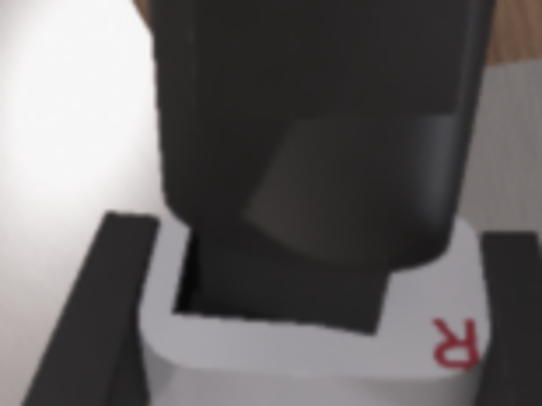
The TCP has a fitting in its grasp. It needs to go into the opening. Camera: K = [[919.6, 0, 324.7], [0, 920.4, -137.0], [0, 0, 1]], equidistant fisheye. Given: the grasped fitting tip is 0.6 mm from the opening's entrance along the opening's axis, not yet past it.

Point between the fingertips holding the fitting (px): (316, 14)
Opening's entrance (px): (276, 277)
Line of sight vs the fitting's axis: 38.2°

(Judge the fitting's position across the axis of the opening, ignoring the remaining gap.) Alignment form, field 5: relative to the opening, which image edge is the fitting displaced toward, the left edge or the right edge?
Right edge

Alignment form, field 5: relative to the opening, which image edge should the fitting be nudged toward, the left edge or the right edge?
Left edge
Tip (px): (300, 285)

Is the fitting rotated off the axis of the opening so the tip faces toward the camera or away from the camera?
Away
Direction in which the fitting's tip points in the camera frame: [-0.05, 0.90, 0.43]
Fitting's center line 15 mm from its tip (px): (304, 200)

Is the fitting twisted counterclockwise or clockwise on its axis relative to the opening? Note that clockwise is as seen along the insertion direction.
Clockwise

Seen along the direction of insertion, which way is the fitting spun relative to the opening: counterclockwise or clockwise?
It's spun clockwise.

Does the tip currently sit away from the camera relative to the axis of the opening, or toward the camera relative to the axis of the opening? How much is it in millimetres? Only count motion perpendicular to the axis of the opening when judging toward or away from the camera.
Toward, 1.6 mm

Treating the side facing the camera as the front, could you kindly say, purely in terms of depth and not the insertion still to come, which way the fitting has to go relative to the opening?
Toward the back
